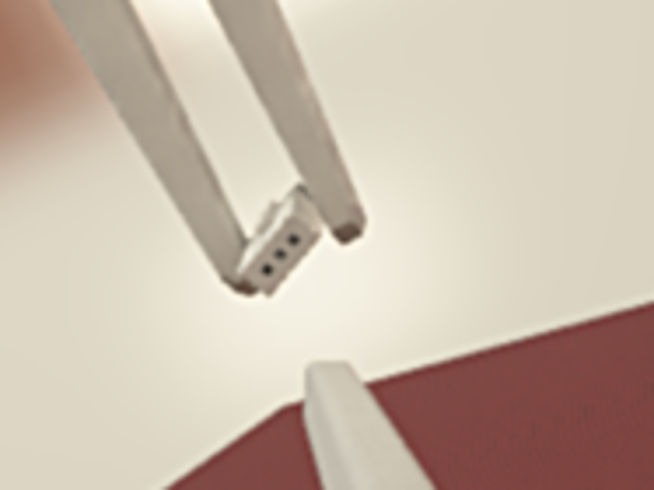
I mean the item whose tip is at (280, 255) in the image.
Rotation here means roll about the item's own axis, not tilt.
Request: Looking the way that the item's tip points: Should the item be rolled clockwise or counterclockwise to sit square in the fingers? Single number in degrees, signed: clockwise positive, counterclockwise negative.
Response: -20
